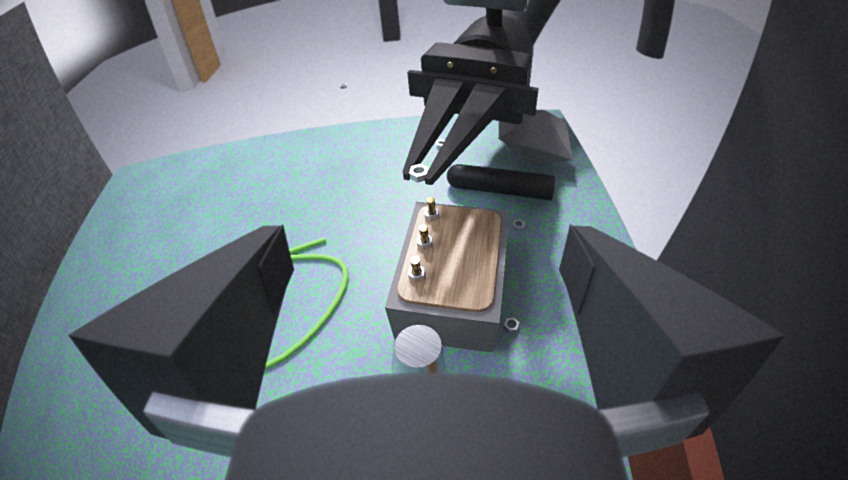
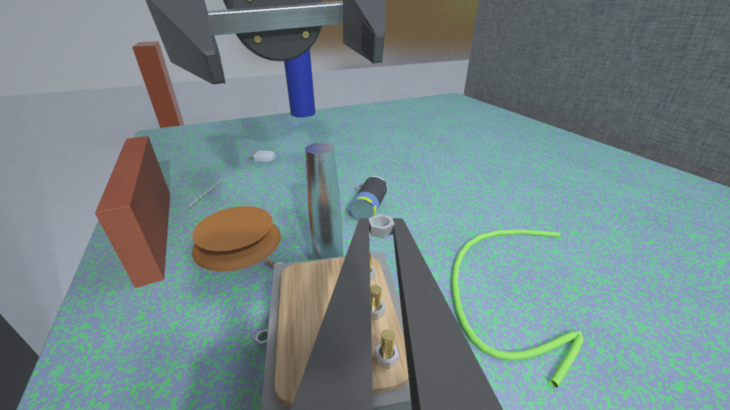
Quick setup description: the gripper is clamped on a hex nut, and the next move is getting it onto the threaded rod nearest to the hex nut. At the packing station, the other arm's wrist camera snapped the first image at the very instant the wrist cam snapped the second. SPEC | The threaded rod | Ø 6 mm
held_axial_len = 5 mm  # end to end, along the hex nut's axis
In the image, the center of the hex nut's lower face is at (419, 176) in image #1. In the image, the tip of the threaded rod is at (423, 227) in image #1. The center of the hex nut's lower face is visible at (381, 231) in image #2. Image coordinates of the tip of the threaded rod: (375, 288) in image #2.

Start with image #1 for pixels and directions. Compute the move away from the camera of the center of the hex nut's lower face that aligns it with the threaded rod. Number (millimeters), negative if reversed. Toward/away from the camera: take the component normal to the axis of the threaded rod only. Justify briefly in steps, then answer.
Image #1: leading end at (419, 176), threaded rod at (423, 227)
Image #2: leading end at (381, 231), threaded rod at (375, 288)
Let g be the gap along the axis, d the offset away from image #1's camera, and s the offset to the right in image #1
s ≈ 0.5 mm
In image #1 it looks 29.3 mm out along the axis: 0.67 g + 0.74 d = 29.3
In image #2 it looks 23.3 mm out along the axis: 0.68 g - 0.65 d - 0.34 s = 23.3
Solving: g = 38.8 mm, d = 4.5 mm
Answer: -4.5
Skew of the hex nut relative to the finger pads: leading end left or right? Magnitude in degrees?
Hard to tell from this view: probably between 17 deg left and 11 deg right. I'd look again from closer, or from another side.
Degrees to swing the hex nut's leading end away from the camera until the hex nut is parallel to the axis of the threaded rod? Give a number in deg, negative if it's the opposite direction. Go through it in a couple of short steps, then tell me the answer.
Leading end at (419, 176)
10 mm back along its center line: (418, 163)
If it were straight, that would be at (418, 163)
The difference has a component of 0.0 px closer to the camera
At about 1.1 px/mm, that's 0.0 / 1.1 = 0.0 mm
Its upper end leans asin(0.0 / 10) = 0° that way
Answer: 0
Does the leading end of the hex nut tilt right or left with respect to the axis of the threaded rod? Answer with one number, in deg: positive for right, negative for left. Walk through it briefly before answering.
Leading end at (419, 176)
10 mm back along its center line: (418, 163)
If it were straight, that would be at (418, 163)
The difference has a component of 0.0 px right
At about 1.79 px/mm, that's 0.0 / 1.79 = 0.0 mm
Its upper end leans asin(0.0 / 10) = 0° that way
Answer: 0
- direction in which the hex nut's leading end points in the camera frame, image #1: [0.06, 0.64, 0.77]
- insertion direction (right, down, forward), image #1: [0.06, 0.64, 0.77]
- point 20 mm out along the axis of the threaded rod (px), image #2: (376, 258)
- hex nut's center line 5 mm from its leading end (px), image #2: (381, 221)
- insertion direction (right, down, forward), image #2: [0.00, 0.84, 0.53]
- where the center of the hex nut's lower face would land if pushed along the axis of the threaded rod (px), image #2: (378, 295)
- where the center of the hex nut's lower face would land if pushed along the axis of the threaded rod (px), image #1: (423, 222)
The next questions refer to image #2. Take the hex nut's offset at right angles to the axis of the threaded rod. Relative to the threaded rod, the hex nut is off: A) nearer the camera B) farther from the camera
A
